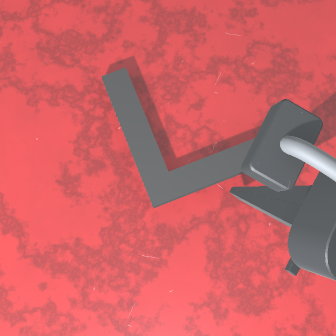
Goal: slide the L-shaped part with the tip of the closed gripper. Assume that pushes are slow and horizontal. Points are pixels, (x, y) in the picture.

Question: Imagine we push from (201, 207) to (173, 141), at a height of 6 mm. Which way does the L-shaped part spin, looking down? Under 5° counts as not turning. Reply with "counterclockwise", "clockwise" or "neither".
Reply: neither
